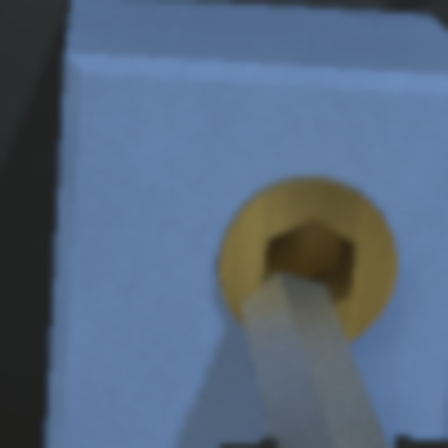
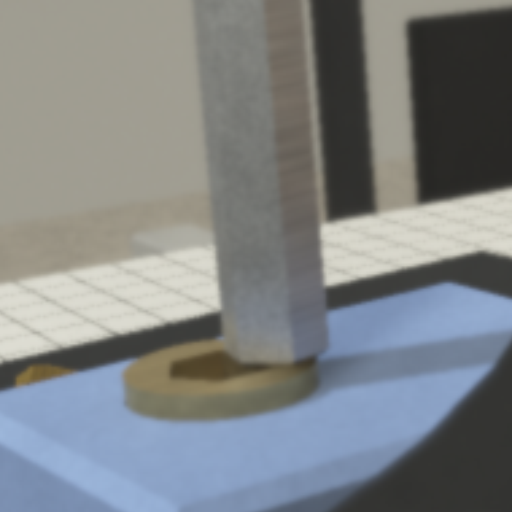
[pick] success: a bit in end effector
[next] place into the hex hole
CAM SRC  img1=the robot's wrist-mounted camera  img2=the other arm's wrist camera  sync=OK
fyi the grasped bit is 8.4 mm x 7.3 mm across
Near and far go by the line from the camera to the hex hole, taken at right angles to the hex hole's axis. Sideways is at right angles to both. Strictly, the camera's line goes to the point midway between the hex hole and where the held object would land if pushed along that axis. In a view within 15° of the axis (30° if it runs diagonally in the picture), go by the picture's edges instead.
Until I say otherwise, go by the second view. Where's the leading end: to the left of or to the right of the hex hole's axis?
Right
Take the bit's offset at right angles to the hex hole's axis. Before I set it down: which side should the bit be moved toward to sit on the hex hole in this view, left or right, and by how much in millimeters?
Left, 4.5 millimeters
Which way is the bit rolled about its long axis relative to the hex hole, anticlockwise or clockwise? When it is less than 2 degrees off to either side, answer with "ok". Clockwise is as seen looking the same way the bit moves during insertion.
Anticlockwise
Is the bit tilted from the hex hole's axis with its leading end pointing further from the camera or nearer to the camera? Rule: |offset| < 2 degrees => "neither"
neither
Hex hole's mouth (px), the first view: (309, 268)
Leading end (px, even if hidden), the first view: (287, 316)
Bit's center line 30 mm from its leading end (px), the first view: (325, 440)
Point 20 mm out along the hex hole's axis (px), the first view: (336, 339)
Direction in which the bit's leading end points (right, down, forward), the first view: [-0.01, -0.36, 0.93]
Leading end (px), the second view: (277, 354)
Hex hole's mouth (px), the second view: (220, 365)
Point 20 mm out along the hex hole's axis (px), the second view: (196, 110)
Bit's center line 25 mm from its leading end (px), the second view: (250, 36)
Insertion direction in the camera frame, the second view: [0.05, 0.97, 0.24]
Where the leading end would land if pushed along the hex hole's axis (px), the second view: (277, 356)
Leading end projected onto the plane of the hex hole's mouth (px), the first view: (286, 316)
